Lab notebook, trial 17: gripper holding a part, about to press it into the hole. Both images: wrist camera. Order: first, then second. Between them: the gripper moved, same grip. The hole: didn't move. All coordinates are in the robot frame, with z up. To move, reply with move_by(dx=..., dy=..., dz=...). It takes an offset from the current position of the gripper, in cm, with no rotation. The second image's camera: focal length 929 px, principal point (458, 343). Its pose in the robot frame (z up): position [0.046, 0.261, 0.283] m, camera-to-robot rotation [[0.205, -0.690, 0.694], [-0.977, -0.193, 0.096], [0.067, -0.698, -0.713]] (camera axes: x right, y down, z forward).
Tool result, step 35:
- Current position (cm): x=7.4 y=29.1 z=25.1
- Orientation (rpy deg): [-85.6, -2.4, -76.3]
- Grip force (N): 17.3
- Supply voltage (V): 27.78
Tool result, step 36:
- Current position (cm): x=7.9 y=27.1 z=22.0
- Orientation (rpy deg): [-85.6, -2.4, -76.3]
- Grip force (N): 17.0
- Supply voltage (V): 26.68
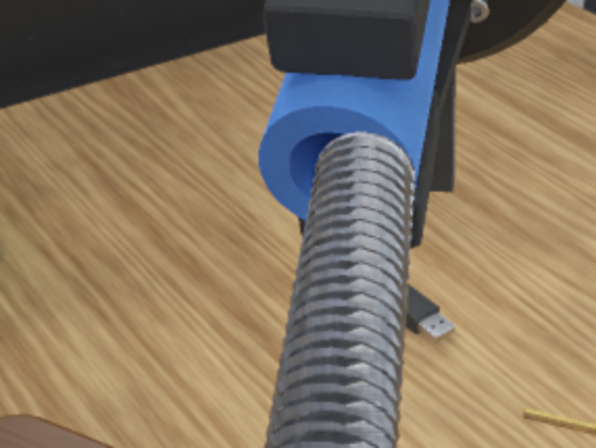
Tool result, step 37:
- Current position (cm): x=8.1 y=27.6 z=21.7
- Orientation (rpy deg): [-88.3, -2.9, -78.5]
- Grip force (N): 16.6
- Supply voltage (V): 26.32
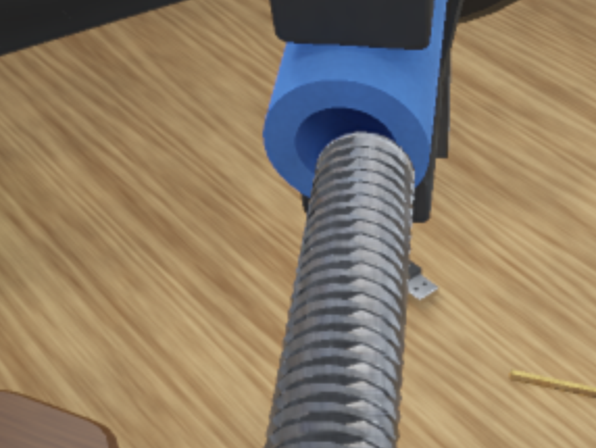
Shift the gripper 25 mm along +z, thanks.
move_by(dx=0.0, dy=0.0, dz=2.5)
